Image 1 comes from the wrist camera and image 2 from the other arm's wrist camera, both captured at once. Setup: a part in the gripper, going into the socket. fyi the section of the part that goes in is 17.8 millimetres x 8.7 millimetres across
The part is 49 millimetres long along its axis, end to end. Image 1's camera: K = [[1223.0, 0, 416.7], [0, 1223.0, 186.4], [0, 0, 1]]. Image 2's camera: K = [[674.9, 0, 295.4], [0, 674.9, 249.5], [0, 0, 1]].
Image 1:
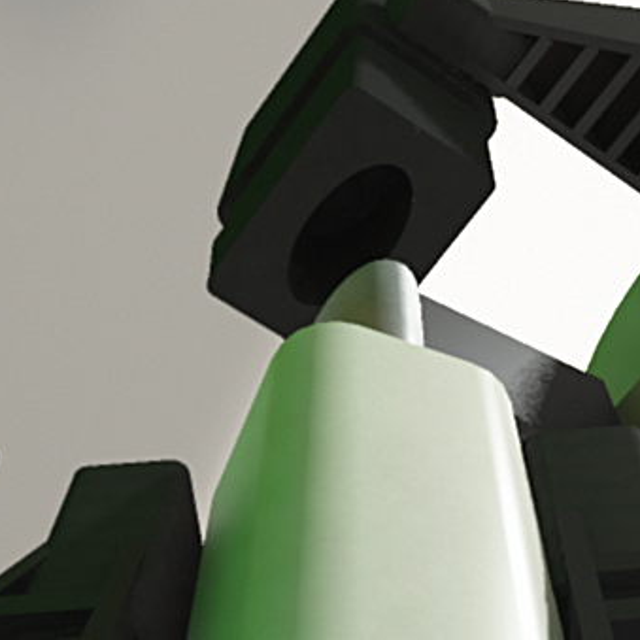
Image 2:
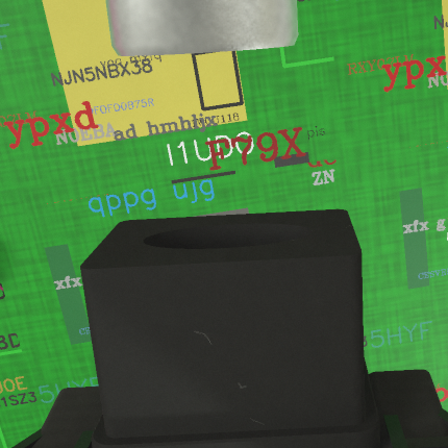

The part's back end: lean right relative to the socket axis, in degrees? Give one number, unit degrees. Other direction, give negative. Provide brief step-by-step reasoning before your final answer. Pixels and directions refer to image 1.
Tip at (357, 342)
30 mm back along its center line: (359, 586)
If it were straight, that would be at (341, 578)
The difference has a component of 18.0 px right
At about 15.71 px/mm, that's 18.0 / 15.71 = 1.1 mm
Its back end leans asin(1.1 / 30) = 2° that way, so its tip points left
Answer: +2

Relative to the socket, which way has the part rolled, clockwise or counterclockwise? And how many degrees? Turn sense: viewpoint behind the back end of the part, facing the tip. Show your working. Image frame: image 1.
Across its tip, its midline runs from (312, 327) to (401, 357)
Matched to the socket, that would run from (317, 319) to (396, 365)
So it's rolled about 13° counterclockwise
Answer: Counterclockwise, 13°

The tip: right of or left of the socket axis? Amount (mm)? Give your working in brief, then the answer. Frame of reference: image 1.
Tip at (357, 342), socket at (349, 236)
Gap along the axis ≈ 19.1 mm
Pushed straight in, it lands at (364, 247)
Its miss has a component of 15.6 px right
Scale that way ≈ 9.96 px/mm
Offset = 15.6 / 9.96 = 1.6 mm
Answer: Right, 1.6 mm

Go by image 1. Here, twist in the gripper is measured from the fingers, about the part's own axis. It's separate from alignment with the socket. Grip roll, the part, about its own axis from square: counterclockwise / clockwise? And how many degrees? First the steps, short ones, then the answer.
Across its tip, its midline runs from (312, 327) to (401, 357)
Square in the fingers, that would run from (310, 347) to (405, 338)
So it's rolled about 27° clockwise
Answer: Clockwise, 27°

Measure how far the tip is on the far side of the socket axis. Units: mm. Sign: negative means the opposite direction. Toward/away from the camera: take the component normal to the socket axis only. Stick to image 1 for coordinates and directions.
+1.1

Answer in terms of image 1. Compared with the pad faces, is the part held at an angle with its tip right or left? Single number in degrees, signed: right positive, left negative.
-2

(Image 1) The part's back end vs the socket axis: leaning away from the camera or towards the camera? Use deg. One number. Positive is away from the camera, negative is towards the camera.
+1

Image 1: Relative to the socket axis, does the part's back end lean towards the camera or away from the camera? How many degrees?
Away, 1°
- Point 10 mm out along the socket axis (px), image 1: (344, 281)
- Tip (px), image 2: (208, 49)
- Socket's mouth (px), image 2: (227, 235)
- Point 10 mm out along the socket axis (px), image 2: (219, 142)
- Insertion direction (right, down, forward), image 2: [0.05, 0.95, 0.30]
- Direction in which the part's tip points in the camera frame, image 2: [0.05, 0.94, 0.34]
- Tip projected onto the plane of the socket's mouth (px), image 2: (224, 240)
